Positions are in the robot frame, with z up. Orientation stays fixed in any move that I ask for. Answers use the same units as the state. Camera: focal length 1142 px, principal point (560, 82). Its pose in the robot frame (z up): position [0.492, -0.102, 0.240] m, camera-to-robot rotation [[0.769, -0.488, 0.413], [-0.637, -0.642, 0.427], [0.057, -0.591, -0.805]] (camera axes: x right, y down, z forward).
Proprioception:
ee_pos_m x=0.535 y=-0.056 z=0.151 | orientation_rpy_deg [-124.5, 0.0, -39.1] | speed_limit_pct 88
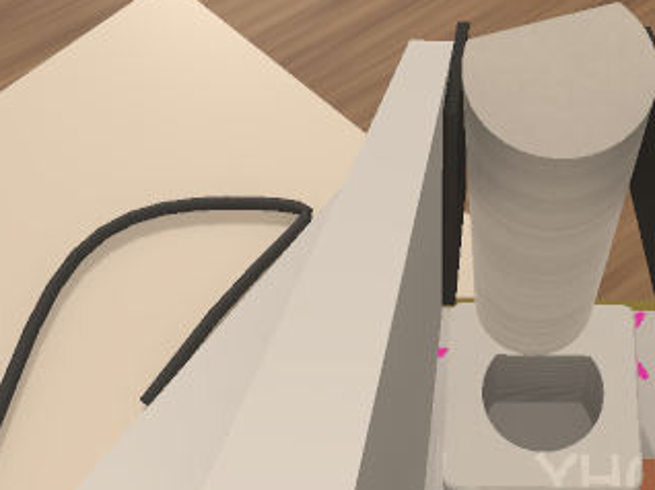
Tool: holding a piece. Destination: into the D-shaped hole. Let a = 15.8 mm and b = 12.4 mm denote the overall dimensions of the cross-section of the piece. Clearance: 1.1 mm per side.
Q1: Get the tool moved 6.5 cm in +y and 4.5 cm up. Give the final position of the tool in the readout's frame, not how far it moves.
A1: x=0.535 y=0.009 z=0.196
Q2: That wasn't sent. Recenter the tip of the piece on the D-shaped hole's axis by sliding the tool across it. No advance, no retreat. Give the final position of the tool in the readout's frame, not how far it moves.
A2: x=0.534 y=-0.060 z=0.151
